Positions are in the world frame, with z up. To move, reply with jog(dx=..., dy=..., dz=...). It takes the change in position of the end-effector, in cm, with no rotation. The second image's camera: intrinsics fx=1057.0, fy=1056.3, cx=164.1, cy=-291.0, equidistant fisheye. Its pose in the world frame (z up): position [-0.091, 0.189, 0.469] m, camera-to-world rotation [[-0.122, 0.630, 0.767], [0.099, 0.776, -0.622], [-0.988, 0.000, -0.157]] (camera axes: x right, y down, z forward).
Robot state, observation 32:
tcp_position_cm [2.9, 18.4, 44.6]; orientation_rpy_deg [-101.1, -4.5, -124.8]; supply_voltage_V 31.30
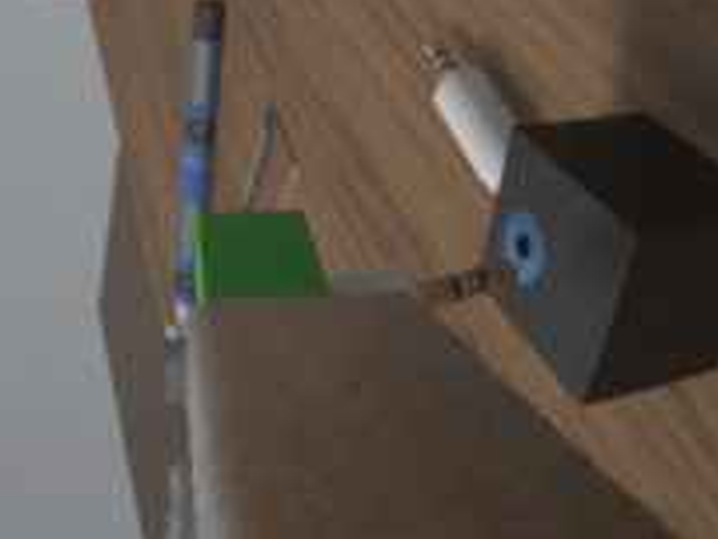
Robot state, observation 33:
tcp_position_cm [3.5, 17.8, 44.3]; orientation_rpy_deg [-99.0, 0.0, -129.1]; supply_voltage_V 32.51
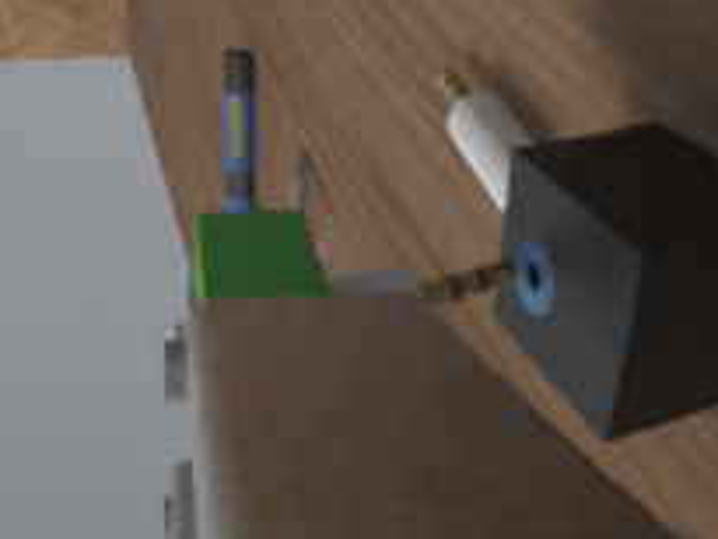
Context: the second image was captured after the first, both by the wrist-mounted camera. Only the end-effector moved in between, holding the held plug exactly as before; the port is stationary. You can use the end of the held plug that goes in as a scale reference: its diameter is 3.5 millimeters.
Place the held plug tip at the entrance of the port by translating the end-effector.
jog(dx=-0.2, dy=0.2, dz=-0.1)
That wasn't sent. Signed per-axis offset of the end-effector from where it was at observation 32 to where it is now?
[0.6, -0.6, -0.3]
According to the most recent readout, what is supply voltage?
32.51 V
